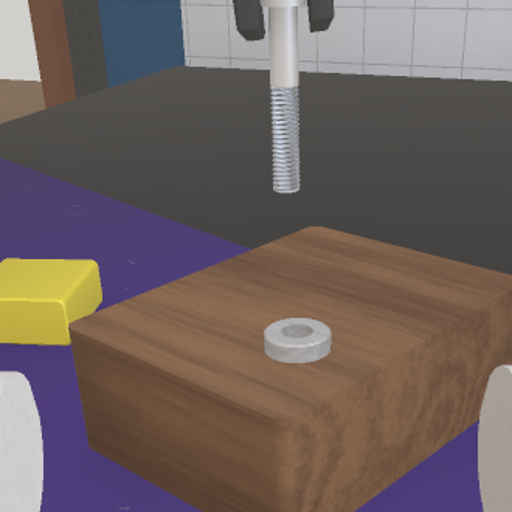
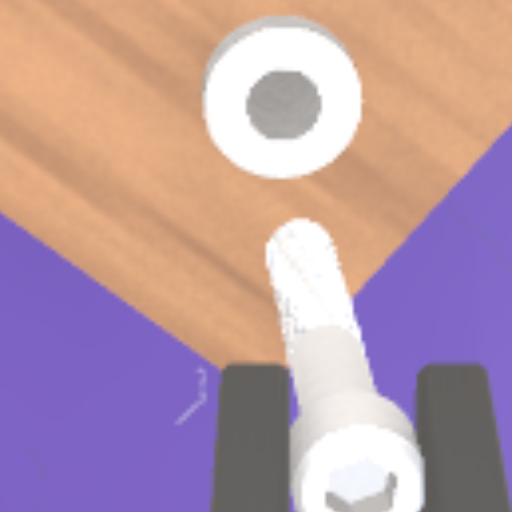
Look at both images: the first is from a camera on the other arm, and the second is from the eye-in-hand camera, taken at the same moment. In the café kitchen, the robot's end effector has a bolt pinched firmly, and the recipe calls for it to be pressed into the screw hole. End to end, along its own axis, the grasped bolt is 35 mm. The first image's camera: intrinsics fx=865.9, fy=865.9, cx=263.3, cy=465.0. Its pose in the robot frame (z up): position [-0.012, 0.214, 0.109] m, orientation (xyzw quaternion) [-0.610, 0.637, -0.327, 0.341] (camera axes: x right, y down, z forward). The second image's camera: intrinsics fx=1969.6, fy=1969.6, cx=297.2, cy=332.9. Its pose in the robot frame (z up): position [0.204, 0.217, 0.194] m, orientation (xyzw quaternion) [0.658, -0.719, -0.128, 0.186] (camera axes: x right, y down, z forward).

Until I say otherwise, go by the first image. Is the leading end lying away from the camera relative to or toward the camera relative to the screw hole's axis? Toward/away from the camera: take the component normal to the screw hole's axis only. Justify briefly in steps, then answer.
The first image: leading end at [286, 189], screw hole at [297, 331]
The second image: leading end at [299, 250], screw hole at [283, 105]
Let g be the gap along the axis, d the offset away from the first image's camera, and s the offset to the right in the first image
s ≈ -1.5 mm
In the first image it looks 25.5 mm out along the axis: 0.91 g + 0.42 d = 25.5
In the second image it looks 10.3 mm out along the axis: 0.33 g - 0.92 d + 0.22 s = 10.3
Solving: g = 28.6 mm, d = -1.3 mm
=> toward

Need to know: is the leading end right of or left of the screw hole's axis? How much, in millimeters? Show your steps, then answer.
Leading end at [286, 189], screw hole at [297, 331]
Gap along the axis ≈ 28.7 mm
Pushed straight in, it lands at [289, 333]
Its miss has a component of 7.6 px left
Scale that way ≈ 4.98 px/mm
Offset = 7.6 / 4.98 = 1.5 mm
=> left, 1.5 mm
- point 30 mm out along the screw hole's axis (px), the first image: [294, 180]
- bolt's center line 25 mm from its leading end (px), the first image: [283, 37]
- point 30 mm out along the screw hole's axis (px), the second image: [322, 241]
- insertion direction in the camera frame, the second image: [-0.10, -0.43, 0.90]
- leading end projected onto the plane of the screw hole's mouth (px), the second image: [266, 119]
